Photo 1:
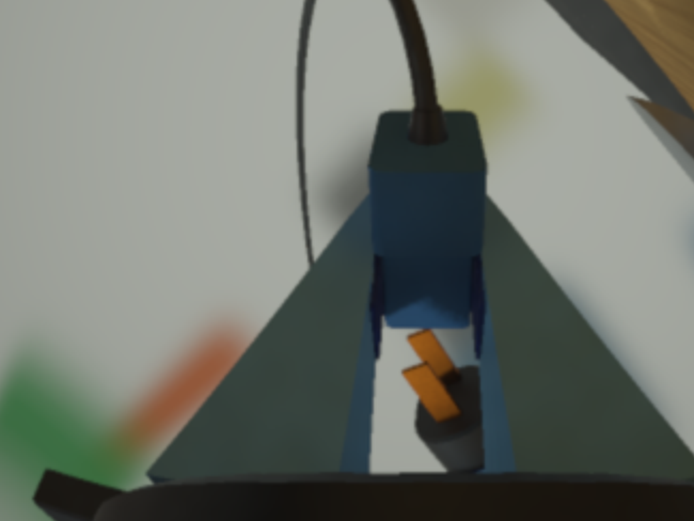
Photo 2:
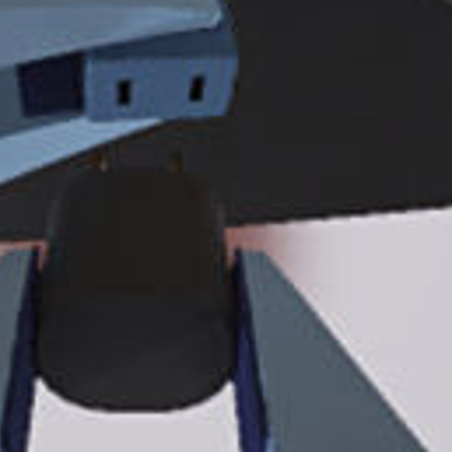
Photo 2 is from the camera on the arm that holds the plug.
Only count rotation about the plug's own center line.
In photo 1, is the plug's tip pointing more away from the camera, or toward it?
Toward
